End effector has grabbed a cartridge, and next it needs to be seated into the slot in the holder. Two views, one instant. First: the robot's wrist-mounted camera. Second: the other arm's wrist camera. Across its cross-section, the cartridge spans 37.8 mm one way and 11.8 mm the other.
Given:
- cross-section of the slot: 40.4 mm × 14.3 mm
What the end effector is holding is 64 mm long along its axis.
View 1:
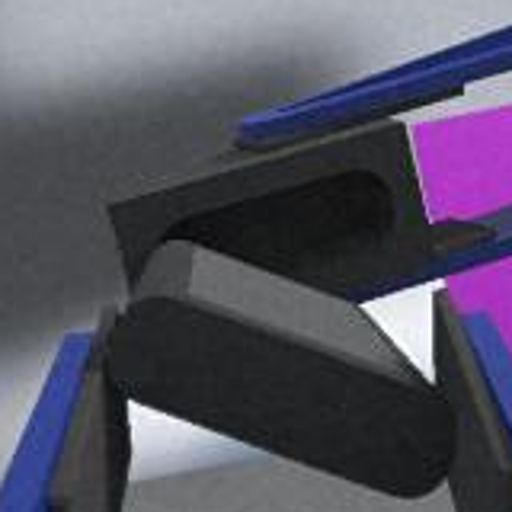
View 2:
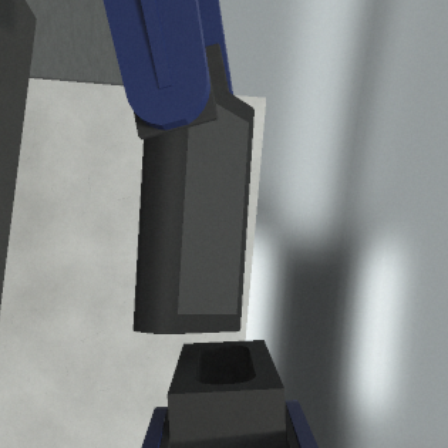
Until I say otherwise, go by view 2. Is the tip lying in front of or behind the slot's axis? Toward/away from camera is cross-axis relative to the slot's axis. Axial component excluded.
Behind
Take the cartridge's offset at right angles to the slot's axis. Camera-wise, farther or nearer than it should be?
Farther
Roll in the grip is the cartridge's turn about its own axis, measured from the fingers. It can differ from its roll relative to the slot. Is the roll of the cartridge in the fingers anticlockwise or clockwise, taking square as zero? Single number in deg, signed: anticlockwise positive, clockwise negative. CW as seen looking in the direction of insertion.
-24
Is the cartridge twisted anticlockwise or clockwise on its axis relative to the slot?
Clockwise
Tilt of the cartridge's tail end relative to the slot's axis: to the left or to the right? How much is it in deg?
Right, 6°
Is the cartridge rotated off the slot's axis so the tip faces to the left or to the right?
Left
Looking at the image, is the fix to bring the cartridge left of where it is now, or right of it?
The fix is to bring it right.
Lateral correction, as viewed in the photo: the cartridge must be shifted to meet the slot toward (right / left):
Right
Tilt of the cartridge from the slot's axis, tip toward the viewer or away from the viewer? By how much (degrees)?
Toward, 7°
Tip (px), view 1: (259, 307)
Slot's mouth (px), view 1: (278, 235)
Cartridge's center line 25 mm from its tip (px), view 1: (267, 334)
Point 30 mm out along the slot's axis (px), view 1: (321, 268)
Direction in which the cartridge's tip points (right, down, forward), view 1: [-0.07, 0.01, 1.00]
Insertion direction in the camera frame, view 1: [-0.21, -0.06, 0.98]
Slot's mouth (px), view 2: (224, 361)
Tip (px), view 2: (191, 331)
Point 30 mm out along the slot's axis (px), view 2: (219, 246)
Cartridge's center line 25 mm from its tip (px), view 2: (196, 238)
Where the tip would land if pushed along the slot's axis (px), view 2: (192, 357)
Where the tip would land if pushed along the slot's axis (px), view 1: (251, 297)
